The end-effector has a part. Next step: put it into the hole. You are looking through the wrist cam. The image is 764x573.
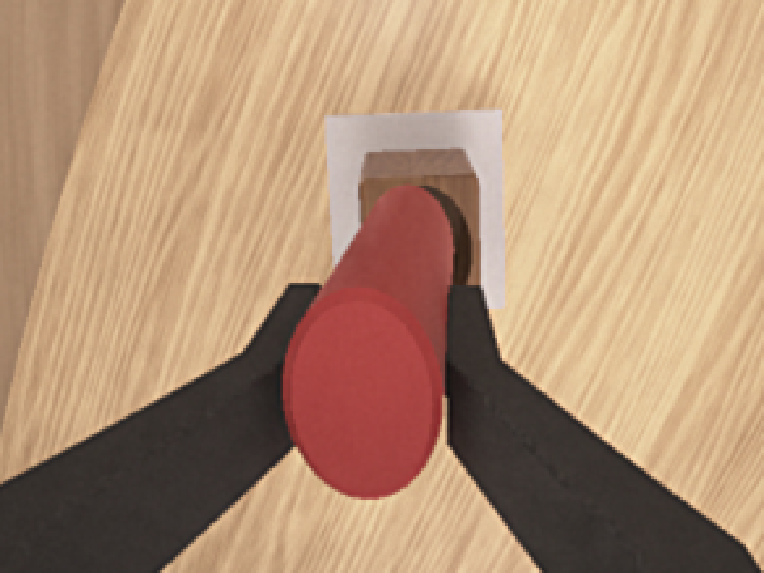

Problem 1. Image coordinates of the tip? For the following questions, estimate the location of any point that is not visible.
(408, 248)
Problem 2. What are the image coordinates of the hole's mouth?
(421, 253)
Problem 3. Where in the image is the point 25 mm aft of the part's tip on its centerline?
(398, 280)
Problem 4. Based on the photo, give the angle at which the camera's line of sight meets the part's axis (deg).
13.2
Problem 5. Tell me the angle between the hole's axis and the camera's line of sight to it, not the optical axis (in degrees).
17.1
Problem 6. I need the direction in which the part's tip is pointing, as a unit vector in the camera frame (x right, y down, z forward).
[0.00, -0.04, 1.00]
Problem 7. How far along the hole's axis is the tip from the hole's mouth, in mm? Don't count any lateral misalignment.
11 mm
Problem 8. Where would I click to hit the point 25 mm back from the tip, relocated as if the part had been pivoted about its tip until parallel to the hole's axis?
(410, 290)
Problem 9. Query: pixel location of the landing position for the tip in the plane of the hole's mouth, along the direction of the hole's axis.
(407, 234)
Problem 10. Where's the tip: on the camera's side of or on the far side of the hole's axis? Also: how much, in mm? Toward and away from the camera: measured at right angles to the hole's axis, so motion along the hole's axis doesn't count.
5 mm to the camera's side
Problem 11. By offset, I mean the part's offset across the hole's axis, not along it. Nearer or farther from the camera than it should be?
nearer
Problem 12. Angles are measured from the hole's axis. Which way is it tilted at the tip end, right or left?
right
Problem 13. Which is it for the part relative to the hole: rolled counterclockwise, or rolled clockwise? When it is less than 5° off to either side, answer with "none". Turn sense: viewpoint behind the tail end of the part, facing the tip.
none
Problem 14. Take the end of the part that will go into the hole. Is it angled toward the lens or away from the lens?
Away from the lens
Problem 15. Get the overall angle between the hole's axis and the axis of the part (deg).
6.3
